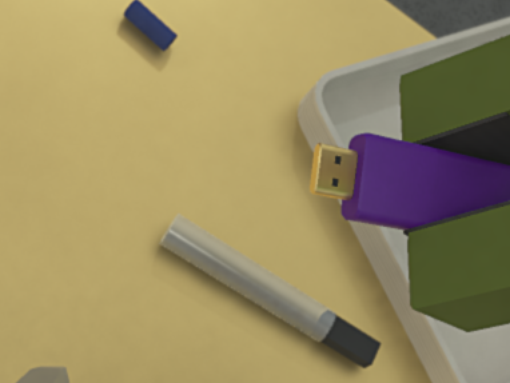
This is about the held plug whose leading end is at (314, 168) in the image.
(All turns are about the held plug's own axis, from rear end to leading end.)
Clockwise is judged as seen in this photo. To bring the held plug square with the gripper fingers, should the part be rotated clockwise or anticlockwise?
anticlockwise

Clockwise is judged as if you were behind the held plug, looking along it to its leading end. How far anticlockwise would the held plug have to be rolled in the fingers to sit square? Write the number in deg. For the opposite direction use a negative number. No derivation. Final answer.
-19
